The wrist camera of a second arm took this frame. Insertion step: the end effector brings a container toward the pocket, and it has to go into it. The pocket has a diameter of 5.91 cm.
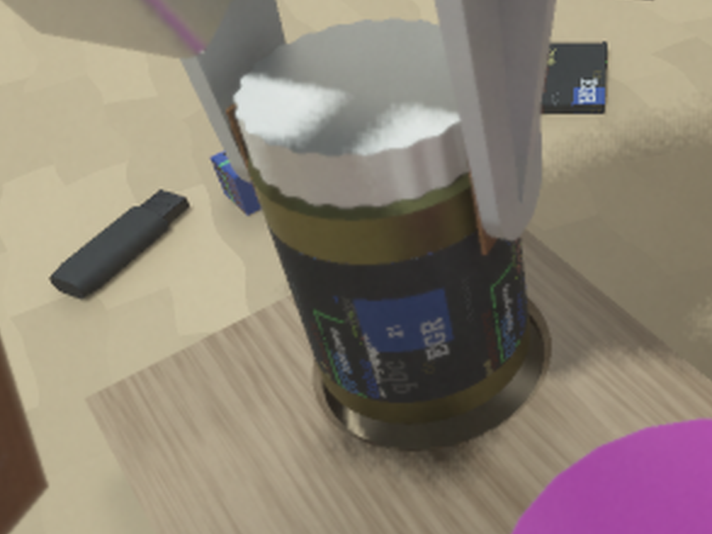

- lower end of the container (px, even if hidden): (426, 344)
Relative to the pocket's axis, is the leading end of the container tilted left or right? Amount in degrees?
0°
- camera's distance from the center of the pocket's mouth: 24.7 cm
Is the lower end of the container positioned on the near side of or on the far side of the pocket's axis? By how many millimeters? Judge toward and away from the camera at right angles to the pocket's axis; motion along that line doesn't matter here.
1 mm to the far side
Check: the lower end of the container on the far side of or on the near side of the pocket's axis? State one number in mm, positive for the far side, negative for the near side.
+1
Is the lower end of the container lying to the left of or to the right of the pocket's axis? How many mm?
1 mm left
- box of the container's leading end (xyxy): [328, 278, 523, 422]
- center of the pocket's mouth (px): (432, 353)
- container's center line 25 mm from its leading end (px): (410, 275)
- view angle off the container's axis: 44°
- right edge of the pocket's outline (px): (540, 327)
